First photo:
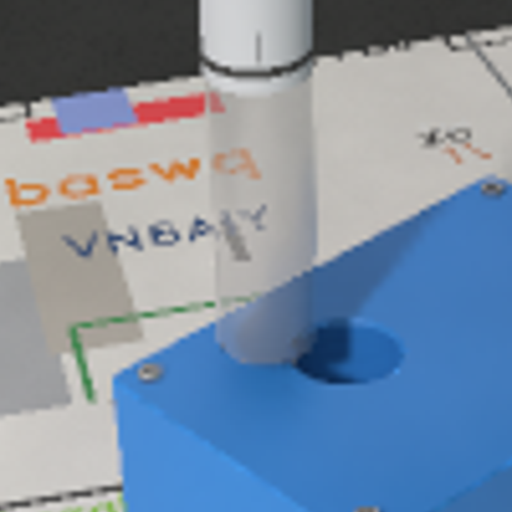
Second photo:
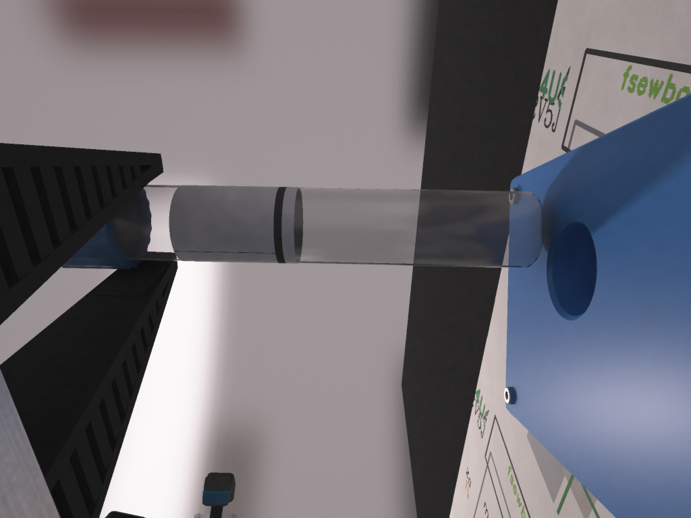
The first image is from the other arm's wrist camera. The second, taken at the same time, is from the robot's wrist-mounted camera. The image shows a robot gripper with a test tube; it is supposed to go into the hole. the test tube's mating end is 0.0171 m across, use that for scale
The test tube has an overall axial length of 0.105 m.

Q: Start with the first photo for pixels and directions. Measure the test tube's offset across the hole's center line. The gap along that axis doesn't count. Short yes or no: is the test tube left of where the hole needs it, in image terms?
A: Yes

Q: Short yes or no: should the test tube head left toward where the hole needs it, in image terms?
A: No

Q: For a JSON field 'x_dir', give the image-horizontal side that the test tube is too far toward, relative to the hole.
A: left
